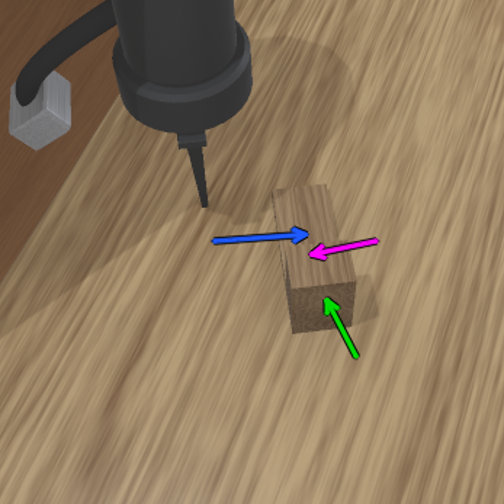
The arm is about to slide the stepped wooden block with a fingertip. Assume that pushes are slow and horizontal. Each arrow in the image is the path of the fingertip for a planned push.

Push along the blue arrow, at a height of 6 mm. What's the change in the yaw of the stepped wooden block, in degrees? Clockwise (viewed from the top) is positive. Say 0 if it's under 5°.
21
